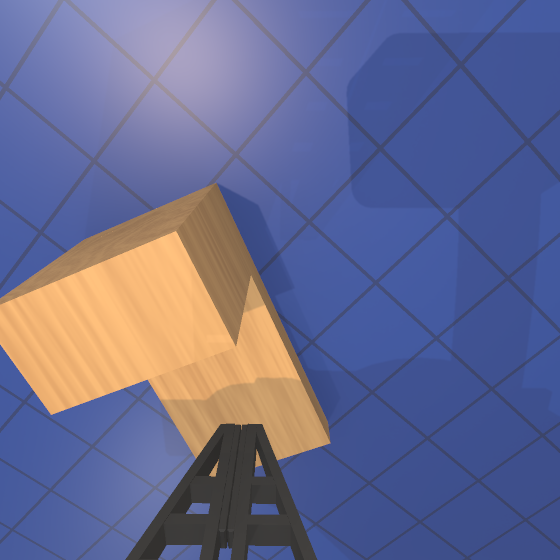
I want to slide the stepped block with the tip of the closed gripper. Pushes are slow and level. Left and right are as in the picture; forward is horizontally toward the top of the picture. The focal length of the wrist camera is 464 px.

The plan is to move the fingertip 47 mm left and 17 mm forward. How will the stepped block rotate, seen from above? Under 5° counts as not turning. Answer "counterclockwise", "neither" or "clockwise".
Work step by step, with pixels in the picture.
The push goes from (241, 431) to (11, 361).
In the picture, it goes mostly left.
The center of mass is at (179, 320). Projected to the push's height, it's at (159, 362).
The push's line passes below the center of mass.
Pushing left, below the center of mass, turns it clockwise.
Answer: clockwise

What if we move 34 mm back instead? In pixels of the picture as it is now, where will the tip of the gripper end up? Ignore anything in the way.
(246, 543)

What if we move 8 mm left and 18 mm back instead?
(211, 494)

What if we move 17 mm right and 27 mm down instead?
(312, 366)
